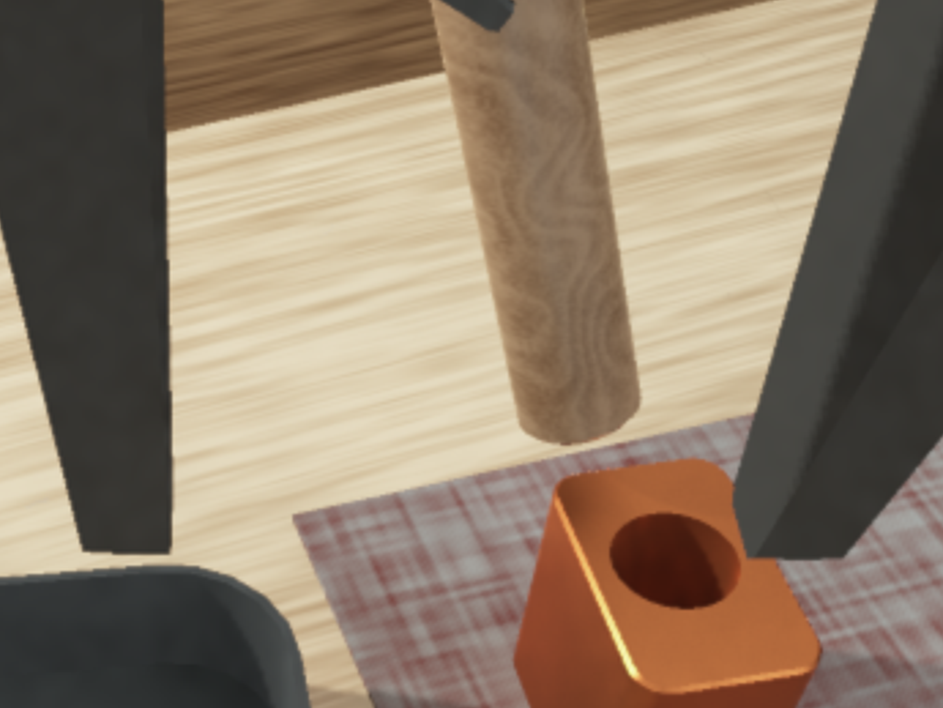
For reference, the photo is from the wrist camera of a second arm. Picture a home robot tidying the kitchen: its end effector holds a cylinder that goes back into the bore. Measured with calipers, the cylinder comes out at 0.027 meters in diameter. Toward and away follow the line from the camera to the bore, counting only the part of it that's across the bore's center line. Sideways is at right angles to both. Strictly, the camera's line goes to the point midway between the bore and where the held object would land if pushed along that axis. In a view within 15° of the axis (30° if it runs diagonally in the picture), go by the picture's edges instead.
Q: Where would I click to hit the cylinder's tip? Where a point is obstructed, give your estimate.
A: (580, 415)

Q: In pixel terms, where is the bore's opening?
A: (674, 559)

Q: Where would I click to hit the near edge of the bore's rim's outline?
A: (662, 606)

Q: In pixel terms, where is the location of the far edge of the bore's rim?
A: (686, 515)

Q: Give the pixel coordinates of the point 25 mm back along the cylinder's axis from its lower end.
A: (562, 316)

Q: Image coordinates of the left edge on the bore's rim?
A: (610, 543)

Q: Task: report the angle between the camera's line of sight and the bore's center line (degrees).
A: 44

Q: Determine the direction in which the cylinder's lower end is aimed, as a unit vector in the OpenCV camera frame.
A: [0.30, 0.75, 0.59]

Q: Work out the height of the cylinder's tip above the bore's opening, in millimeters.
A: 13

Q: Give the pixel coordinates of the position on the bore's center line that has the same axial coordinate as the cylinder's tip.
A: (689, 519)

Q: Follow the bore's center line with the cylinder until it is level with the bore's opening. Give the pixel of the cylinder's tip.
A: (570, 456)

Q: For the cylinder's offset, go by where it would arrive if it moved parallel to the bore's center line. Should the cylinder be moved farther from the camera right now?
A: No

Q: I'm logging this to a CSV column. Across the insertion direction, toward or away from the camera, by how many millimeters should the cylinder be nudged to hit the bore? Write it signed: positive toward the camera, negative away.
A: 23

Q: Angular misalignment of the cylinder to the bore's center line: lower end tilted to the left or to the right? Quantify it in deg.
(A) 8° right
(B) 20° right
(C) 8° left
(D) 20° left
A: B

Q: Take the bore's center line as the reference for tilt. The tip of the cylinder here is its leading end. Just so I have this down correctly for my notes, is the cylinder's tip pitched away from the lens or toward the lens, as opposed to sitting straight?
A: Toward

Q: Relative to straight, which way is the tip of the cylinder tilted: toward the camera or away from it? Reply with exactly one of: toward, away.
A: toward
